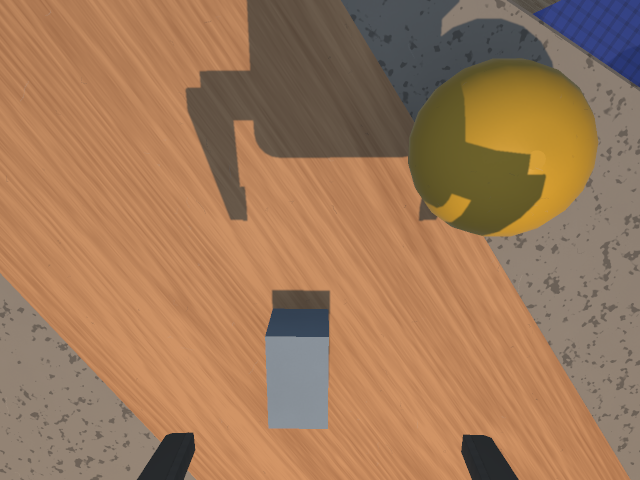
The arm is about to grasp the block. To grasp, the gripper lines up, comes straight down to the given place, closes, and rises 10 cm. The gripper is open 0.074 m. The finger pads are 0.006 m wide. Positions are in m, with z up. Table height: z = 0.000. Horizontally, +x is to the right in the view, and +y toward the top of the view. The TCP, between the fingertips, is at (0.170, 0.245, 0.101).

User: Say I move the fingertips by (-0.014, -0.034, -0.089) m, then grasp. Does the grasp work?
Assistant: Yes.
